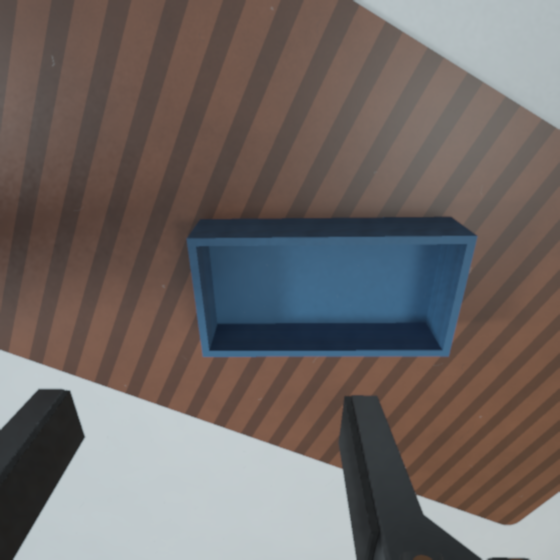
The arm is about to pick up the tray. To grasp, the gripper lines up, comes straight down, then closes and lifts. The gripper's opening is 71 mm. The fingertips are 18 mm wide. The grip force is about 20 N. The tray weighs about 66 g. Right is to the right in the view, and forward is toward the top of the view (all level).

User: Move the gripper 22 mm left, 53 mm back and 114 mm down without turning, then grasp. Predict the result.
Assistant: A finger hits the tray on the way in.

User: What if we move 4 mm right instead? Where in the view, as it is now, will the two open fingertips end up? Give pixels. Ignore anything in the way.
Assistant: (93, 413) and (355, 419)

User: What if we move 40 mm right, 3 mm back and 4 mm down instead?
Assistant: (227, 412) and (478, 418)
